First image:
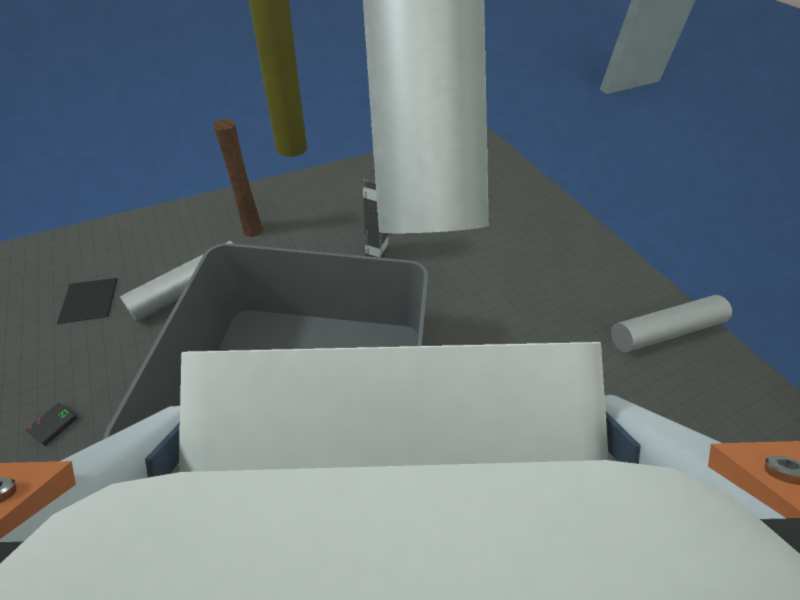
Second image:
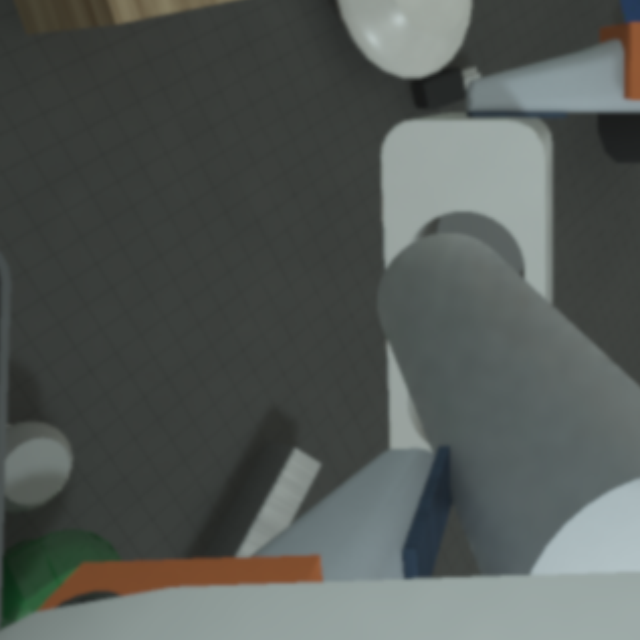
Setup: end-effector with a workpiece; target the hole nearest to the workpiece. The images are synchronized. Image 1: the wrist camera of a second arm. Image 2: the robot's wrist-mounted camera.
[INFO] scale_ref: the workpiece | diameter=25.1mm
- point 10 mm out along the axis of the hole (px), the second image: (458,280)
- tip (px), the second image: (446,299)
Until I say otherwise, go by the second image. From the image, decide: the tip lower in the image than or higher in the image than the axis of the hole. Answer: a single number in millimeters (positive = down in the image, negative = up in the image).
0.0
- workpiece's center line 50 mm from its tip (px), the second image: (511,393)
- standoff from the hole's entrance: 27.1 mm
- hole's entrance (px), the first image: (437,346)
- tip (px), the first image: (433,228)
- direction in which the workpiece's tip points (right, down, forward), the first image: [0.06, 0.98, 0.21]
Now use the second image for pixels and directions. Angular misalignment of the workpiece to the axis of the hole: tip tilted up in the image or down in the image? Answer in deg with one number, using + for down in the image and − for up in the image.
-2.6
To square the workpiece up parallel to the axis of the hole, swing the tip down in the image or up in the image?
down
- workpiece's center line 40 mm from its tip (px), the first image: (424,38)
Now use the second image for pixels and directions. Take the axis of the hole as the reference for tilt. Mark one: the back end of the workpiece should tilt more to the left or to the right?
left
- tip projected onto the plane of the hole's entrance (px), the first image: (437,346)
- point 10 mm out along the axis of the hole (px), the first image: (435,301)
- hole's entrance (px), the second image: (464,271)
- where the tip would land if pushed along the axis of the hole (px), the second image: (464,270)
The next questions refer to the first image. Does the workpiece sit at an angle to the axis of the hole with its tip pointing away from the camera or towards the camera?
away
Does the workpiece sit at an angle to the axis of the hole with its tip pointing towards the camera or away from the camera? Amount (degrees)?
away, 18.2°
